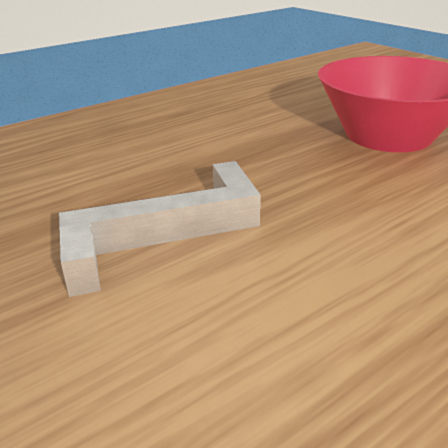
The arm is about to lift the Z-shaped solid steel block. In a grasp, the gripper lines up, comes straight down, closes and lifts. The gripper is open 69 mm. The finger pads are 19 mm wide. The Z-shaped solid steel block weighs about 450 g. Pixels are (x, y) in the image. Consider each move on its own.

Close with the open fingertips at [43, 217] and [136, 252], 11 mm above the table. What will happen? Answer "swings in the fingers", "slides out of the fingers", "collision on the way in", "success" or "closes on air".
success

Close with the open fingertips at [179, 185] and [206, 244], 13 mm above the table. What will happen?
It's held firmly, and lifts cleanly.

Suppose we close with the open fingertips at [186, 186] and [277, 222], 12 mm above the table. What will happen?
It's held firmly, and lifts cleanly.
